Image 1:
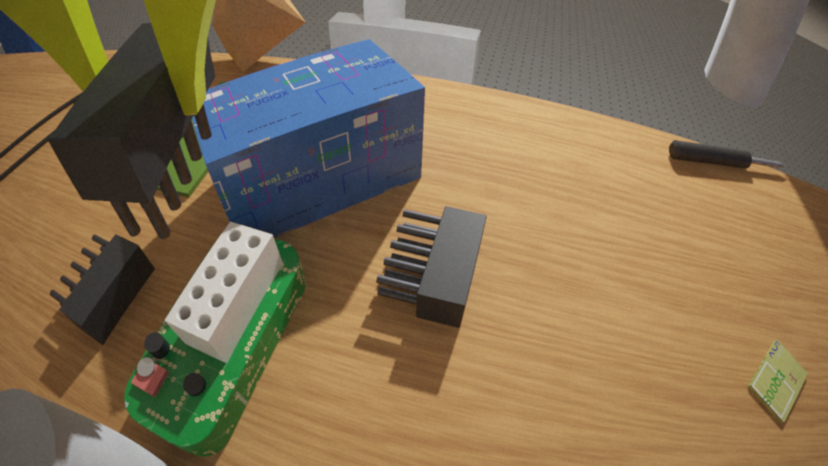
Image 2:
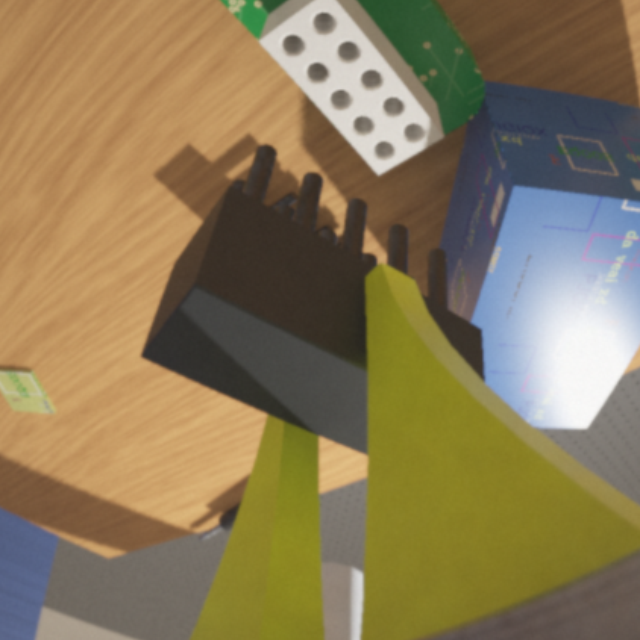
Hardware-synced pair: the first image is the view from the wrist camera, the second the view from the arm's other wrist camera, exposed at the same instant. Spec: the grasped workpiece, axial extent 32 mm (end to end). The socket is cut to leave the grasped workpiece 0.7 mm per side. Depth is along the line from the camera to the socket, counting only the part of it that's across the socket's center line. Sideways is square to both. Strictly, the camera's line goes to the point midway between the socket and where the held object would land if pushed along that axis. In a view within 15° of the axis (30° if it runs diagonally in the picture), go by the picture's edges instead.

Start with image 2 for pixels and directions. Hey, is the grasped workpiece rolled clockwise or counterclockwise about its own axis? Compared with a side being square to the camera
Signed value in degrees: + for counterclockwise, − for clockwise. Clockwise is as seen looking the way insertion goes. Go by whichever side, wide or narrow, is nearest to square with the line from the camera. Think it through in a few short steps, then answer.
Across its leading end, its midline runs from (244, 165) to (428, 272)
Square to the camera, that would run from (231, 206) to (452, 238)
So it's rolled about 29° clockwise
So: -29

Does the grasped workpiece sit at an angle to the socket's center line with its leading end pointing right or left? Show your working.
Leading end at (342, 221)
30 mm back along its center line: (319, 382)
If it were straight, that would be at (337, 376)
The difference has a component of 17.8 px left
At about 8.18 px/mm, that's 17.8 / 8.18 = 2.2 mm
Its rear end leans asin(2.2 / 30) = 4° that way, so its leading end points right
So: Right

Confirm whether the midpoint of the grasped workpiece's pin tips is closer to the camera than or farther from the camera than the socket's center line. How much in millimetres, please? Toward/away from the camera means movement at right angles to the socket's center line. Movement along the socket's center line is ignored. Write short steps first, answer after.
Image 2: leading end at (342, 221), socket at (355, 89)
Image 1: leading end at (172, 179), socket at (219, 276)
Let g be the gap along the axis, d the offset away from image 2's camera, and s the offset to the right in image 2
s ≈ -2.0 mm
In image 2 it looks 20.4 mm out along the axis: 0.44 g + 0.9 d + 0.01 s = 20.4
In image 1 it looks 26.3 mm out along the axis: 0.64 g - 0.07 d + 0.77 s = 26.3
Solving: g = 43.6 mm, d = 1.4 mm
So: 1.4 mm farther

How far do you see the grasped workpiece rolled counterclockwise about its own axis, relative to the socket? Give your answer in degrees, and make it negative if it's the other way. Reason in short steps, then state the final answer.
Across its leading end, its midline runs from (244, 165) to (428, 272)
Matched to the socket, that would run from (267, 144) to (404, 287)
So it's rolled about 18° counterclockwise
So: 18

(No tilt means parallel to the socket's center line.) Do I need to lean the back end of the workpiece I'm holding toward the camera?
Yes.

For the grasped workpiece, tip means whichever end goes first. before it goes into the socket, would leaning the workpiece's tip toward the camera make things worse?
yes

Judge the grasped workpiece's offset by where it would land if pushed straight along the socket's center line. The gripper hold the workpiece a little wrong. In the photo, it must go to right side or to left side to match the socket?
Right side

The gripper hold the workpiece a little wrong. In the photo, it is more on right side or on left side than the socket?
Left side
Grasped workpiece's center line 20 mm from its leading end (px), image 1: (147, 115)
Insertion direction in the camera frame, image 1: [-0.02, 0.63, 0.77]
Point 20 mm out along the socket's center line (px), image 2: (355, 137)
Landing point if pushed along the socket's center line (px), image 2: (346, 94)
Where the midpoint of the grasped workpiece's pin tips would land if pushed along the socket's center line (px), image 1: (224, 279)
